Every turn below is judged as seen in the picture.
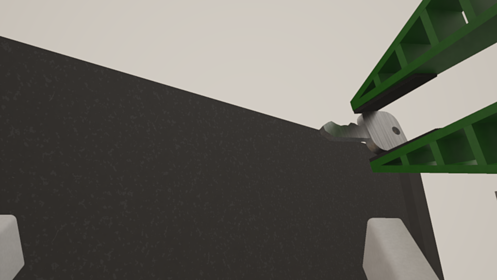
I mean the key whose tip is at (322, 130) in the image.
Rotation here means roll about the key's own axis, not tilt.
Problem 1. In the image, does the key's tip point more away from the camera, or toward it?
toward
